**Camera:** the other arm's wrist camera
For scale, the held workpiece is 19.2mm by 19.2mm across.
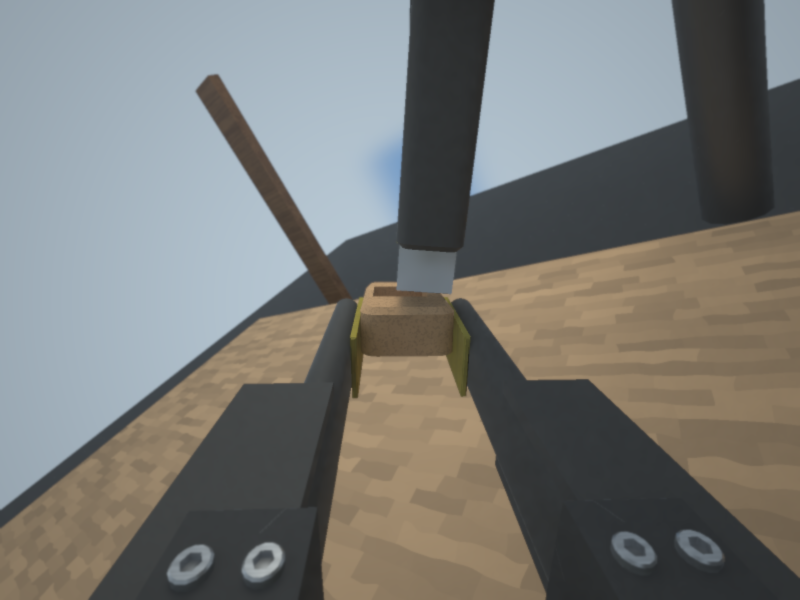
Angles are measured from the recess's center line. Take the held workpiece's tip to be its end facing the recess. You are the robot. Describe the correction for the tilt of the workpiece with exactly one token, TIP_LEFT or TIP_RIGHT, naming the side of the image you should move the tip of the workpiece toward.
TIP_RIGHT
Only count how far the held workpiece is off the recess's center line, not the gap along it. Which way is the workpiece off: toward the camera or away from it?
Toward the camera, 14.1 mm.
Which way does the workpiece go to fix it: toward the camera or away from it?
Away from the camera, 14.1 mm.
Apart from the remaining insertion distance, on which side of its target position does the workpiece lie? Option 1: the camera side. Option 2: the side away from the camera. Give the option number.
1
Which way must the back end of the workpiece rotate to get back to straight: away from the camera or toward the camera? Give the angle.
Away from the camera, 7°
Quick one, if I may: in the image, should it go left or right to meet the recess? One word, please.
left
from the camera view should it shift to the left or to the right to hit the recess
to the left
